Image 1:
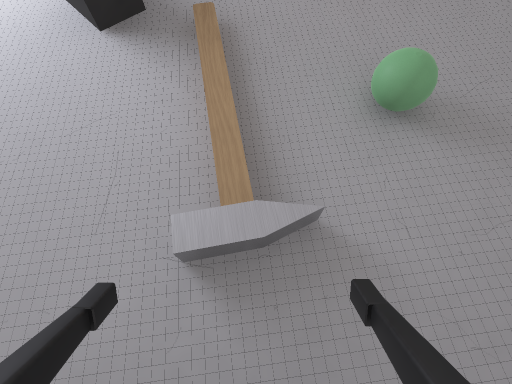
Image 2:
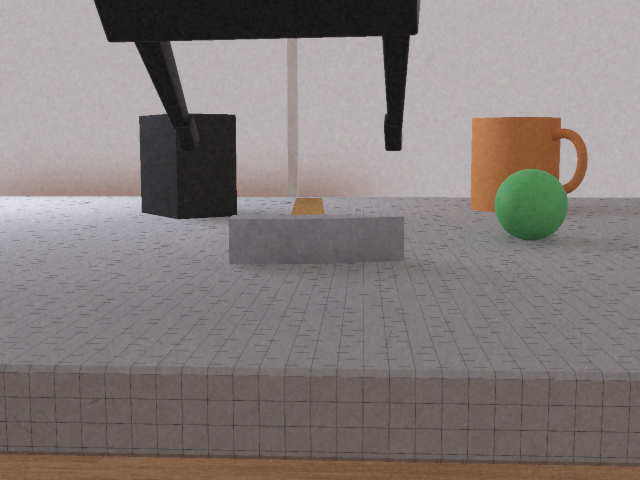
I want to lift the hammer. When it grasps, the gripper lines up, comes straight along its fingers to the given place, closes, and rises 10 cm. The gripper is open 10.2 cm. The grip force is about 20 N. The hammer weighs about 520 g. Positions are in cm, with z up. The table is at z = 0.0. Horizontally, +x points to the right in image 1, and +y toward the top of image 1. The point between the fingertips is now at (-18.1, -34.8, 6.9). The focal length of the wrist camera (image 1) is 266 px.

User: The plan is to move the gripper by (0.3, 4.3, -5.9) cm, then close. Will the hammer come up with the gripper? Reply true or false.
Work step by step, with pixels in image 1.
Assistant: Open fingertips: (175, 236) and (319, 234)
Their height above the table: 1.0 cm
Way in: clear.
The fingers overlap it by 2.3 cm from their tips.
They meet a corner or a slope.
That's too steep for friction to hold.
Answer: false

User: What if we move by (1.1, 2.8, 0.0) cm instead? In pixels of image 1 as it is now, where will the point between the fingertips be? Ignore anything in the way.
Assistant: (258, 229)

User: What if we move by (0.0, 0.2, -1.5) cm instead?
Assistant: (236, 290)
